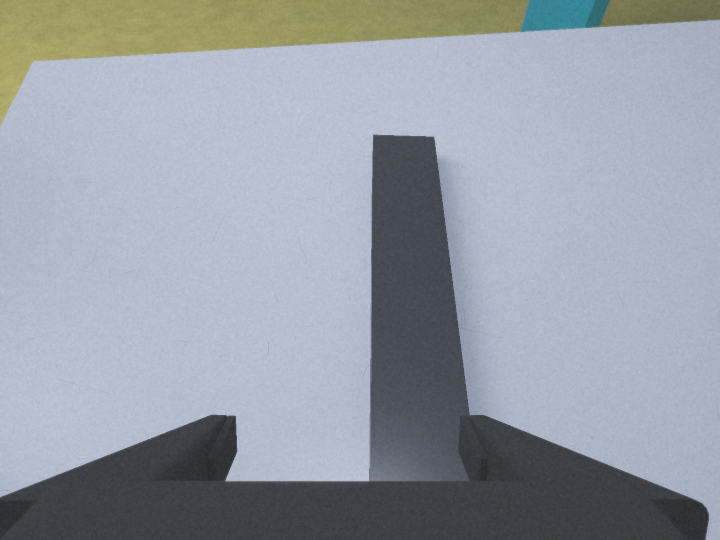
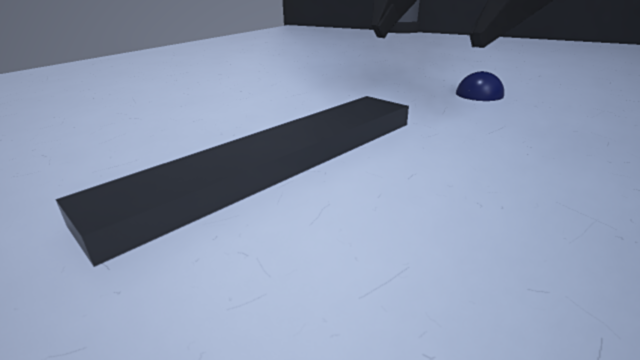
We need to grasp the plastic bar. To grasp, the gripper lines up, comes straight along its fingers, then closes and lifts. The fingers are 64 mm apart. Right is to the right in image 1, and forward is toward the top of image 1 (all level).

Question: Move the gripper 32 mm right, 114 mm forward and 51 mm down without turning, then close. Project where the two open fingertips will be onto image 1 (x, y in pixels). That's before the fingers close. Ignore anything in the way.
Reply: (351, 253) and (473, 254)

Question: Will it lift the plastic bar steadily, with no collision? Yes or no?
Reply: Yes

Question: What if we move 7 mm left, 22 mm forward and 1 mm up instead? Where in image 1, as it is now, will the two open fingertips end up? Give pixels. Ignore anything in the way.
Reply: (226, 362) and (429, 363)

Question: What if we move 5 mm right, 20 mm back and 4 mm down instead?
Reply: (245, 514) and (484, 514)

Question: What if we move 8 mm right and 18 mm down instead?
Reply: (272, 453) and (473, 453)

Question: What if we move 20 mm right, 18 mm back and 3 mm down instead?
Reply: (304, 504) and (539, 503)

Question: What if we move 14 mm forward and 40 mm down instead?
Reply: (262, 435) and (435, 435)
